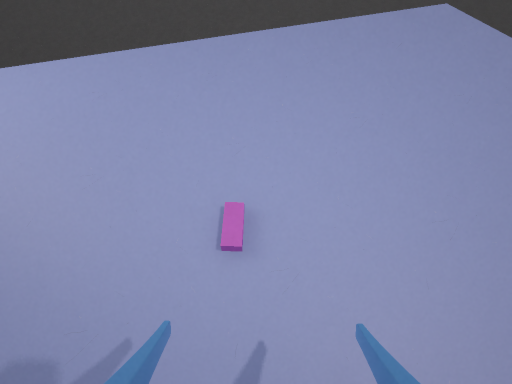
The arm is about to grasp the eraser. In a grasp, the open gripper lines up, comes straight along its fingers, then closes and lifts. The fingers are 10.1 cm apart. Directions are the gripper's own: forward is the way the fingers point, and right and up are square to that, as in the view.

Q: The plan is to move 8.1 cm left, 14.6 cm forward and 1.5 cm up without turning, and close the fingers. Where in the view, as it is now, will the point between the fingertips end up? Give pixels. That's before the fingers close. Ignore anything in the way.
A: (185, 228)

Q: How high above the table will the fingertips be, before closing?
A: 0.7 cm

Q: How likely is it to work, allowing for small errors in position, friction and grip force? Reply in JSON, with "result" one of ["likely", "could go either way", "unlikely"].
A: {"result": "unlikely"}
